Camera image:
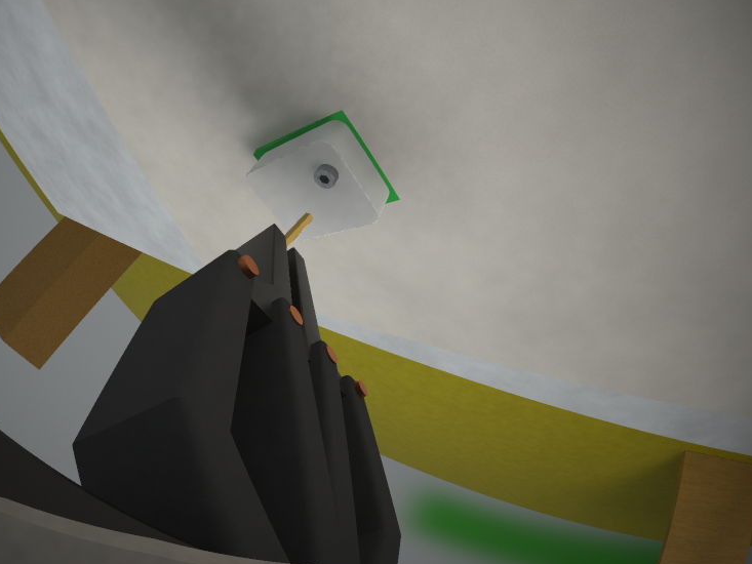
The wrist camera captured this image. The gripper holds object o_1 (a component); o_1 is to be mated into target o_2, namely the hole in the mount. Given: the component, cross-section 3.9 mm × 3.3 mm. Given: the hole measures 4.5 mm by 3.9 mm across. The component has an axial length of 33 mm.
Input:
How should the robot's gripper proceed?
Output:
Swing the component's back end 8° right and 4° to the far side, pivoting on its tip. Shift the component 2.7 mm left and 1.9 mm to the far side. Then guide it straight in.
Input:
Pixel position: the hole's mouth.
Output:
(323,180)
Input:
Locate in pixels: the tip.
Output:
(308,216)
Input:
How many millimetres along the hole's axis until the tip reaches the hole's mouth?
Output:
22.4 mm
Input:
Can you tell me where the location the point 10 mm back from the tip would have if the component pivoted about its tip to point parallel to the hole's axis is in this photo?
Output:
(297,235)
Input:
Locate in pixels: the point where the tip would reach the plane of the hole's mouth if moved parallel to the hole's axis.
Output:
(331,180)
